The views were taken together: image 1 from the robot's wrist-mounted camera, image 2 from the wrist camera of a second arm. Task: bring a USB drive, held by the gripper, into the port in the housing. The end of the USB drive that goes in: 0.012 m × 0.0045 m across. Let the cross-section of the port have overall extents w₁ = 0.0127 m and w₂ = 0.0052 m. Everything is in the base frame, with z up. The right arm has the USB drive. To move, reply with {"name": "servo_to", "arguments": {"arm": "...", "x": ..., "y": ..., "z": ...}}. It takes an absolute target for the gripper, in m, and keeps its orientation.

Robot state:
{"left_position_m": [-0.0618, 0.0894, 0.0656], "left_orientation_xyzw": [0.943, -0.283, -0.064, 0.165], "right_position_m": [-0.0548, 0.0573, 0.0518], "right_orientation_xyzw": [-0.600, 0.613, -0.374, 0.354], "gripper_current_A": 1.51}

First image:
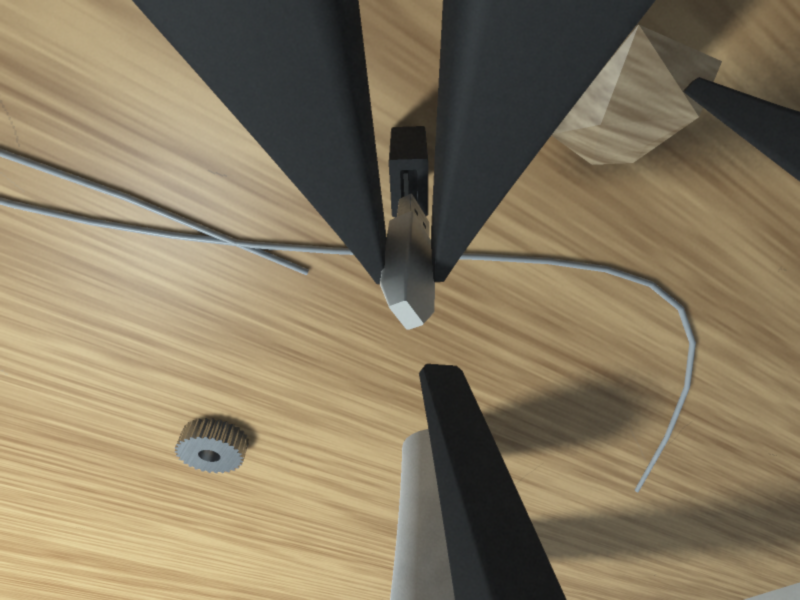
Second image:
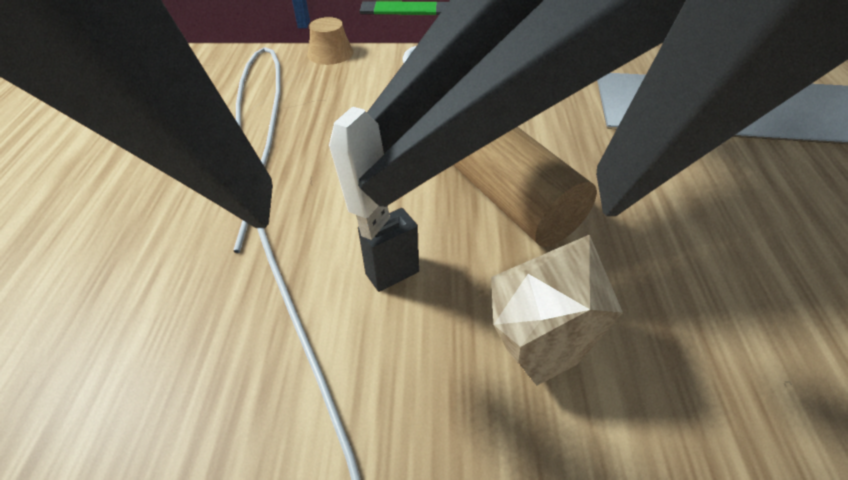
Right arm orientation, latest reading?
[-0.600, 0.613, -0.374, 0.354]

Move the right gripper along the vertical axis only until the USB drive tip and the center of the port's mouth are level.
{"name": "servo_to", "arguments": {"arm": "right", "x": -0.0548, "y": 0.0573, "z": 0.0477}}

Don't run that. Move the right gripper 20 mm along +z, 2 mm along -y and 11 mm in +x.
{"name": "servo_to", "arguments": {"arm": "right", "x": -0.0438, "y": 0.0553, "z": 0.0718}}
